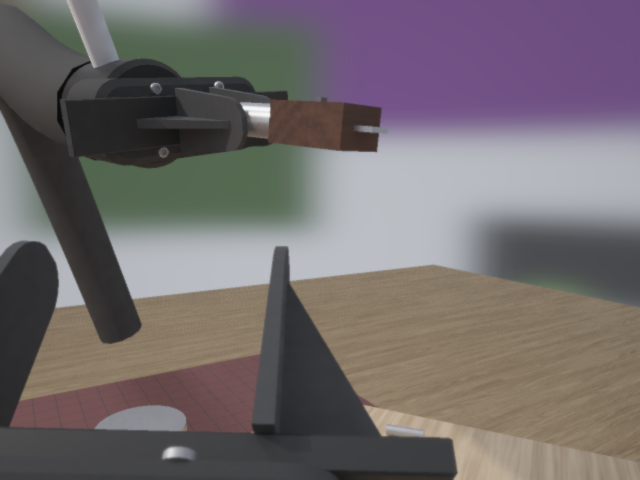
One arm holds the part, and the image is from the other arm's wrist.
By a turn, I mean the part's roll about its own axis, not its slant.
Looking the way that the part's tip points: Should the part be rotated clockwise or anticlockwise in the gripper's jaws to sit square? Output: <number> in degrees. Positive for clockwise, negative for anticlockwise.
8

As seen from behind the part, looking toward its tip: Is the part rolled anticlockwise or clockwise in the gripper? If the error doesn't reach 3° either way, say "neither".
anticlockwise
